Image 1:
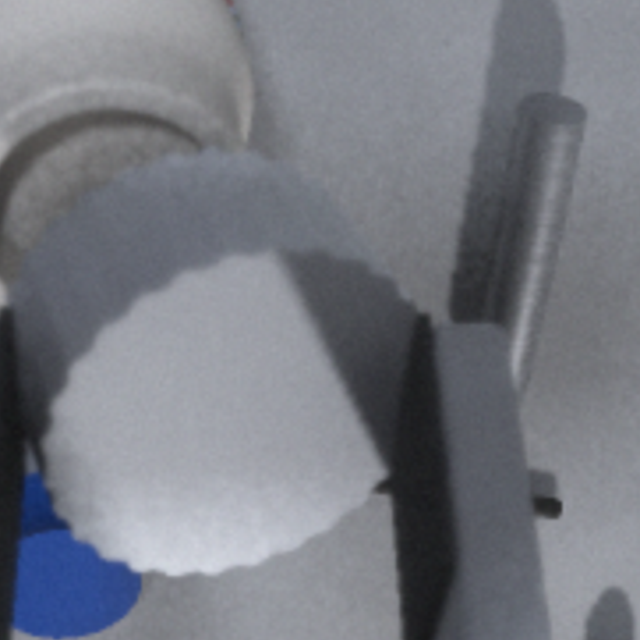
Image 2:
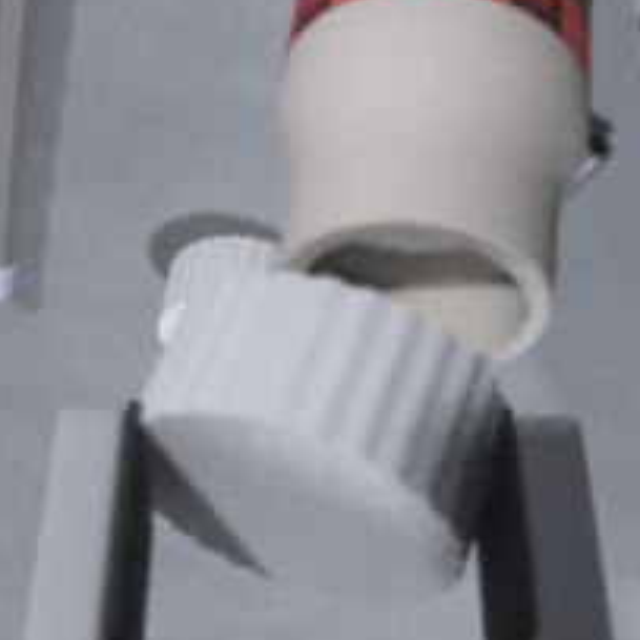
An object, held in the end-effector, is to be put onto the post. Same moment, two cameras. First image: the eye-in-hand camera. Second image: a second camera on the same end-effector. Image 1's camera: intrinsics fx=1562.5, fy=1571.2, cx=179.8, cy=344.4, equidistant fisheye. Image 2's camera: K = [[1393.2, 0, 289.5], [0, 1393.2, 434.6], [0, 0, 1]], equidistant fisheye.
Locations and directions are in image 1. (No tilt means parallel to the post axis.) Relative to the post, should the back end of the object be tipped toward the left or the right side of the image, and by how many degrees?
Toward the left side, 11 degrees

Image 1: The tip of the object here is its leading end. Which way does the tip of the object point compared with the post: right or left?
Left

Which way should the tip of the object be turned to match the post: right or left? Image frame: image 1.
Right

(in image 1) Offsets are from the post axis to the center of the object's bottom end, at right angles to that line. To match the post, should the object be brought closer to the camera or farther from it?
Closer

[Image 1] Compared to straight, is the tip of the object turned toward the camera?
Yes

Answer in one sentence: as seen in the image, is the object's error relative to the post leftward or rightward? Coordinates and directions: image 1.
Its error is rightward.

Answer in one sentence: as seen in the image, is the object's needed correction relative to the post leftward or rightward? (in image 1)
Its needed correction is leftward.

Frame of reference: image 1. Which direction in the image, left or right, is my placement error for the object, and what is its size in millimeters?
Right, 5.6 mm
